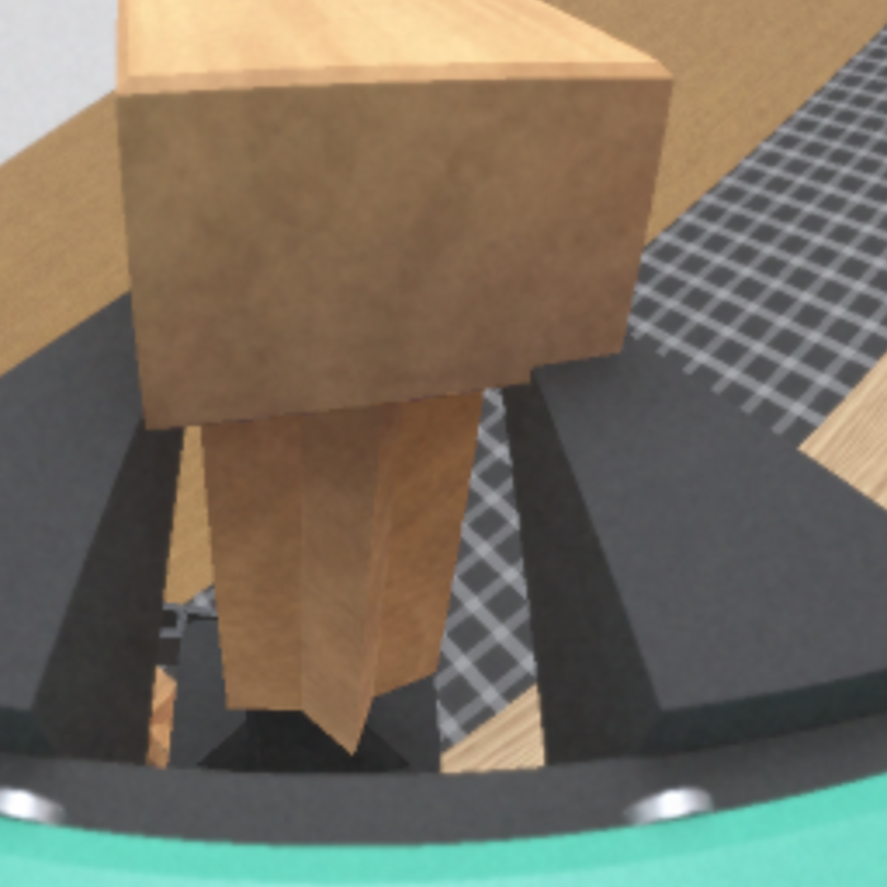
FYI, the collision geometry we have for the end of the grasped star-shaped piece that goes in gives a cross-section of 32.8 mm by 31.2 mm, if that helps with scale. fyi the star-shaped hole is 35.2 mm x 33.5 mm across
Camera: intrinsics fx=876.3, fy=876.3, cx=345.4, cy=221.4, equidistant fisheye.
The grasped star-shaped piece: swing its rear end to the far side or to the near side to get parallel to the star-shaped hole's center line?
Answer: near side

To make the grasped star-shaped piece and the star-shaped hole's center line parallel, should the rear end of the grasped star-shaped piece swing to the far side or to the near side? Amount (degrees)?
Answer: 7° to the near side

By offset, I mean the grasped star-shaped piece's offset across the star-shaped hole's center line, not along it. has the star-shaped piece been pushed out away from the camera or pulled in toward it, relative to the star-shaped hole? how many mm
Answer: pushed out away from the camera, 6.8 mm

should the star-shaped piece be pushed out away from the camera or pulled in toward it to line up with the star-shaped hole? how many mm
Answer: pulled in toward the camera, 6.8 mm

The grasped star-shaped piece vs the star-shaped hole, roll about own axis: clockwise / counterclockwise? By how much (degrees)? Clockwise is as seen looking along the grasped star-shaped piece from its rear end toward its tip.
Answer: 13° counterclockwise

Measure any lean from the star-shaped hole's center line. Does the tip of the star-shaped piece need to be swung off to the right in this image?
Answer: Yes.

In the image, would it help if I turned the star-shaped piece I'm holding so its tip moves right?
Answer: Yes
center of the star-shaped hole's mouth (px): [304, 737]
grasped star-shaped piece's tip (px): [326, 665]
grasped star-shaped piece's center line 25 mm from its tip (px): [329, 563]
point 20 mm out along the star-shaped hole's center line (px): [297, 687]
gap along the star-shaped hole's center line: 13.7 mm
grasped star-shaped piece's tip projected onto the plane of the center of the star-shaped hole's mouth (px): [328, 700]
